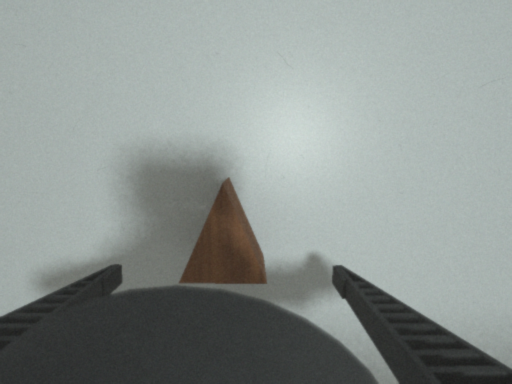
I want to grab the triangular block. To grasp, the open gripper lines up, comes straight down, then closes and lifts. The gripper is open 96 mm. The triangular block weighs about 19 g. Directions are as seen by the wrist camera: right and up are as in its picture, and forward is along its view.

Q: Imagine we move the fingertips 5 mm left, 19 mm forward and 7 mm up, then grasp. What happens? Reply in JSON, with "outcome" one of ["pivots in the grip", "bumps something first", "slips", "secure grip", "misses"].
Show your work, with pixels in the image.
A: Open fingertips: [129, 250] and [312, 251]
Their height above the table: 11 mm
Way in: clear.
The fingers overlap it by 25 mm from their tips.
Width at the pads: 36 mm
Once gripped, the pads press on it about 25° from head-on.
Weight: about 19 g
Center of mass: [226, 238], 9 mm horizontally from the middle of where it's gripped
The pads can hold that.
Answer: {"outcome": "secure grip"}
